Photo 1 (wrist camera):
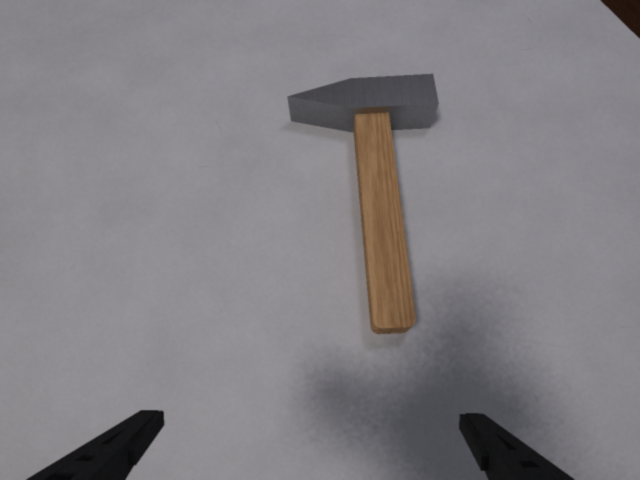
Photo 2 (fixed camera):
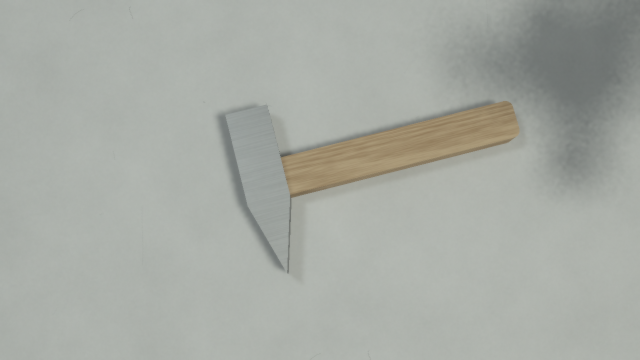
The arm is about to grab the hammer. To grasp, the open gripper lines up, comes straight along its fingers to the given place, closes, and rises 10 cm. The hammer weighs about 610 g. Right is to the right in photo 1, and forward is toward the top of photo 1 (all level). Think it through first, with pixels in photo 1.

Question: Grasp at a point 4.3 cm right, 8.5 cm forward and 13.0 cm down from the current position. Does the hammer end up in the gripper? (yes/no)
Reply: Open fingertips: (331, 265) and (450, 265)
Their height above the table: 2.5 cm
Way in: clear.
Between the pads: nothing. They close 0.2 cm short of it.
Answer: no
